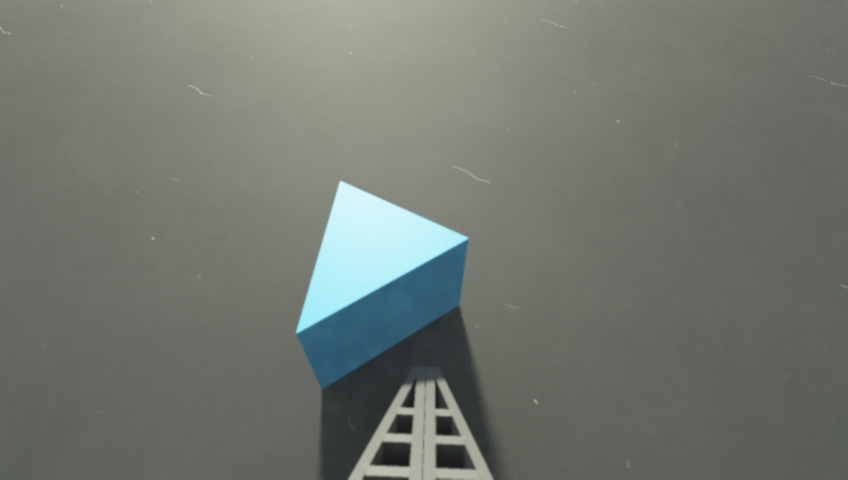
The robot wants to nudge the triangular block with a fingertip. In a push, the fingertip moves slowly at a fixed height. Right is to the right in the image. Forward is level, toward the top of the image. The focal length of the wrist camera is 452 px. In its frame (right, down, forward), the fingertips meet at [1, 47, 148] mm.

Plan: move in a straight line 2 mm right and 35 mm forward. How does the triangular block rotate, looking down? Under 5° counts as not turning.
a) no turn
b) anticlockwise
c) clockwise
b

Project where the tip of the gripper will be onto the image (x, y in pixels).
[430, 291]

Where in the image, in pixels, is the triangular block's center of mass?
[375, 280]

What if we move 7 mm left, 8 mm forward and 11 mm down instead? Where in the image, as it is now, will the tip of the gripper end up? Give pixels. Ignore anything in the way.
[406, 372]

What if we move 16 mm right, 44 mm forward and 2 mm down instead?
[466, 275]

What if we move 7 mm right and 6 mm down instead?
[446, 389]

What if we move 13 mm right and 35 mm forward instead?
[459, 292]

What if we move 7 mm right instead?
[448, 382]

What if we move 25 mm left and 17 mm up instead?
[341, 360]
